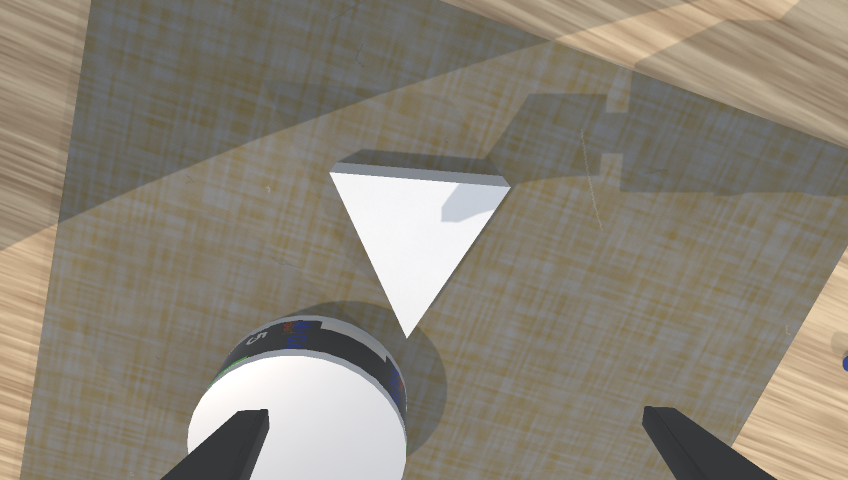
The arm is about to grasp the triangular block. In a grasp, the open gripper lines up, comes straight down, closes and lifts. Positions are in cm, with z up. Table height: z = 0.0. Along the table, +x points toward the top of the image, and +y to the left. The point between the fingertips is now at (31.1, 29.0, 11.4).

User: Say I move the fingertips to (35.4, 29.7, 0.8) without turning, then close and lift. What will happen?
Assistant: The fingers miss it, and close on air.
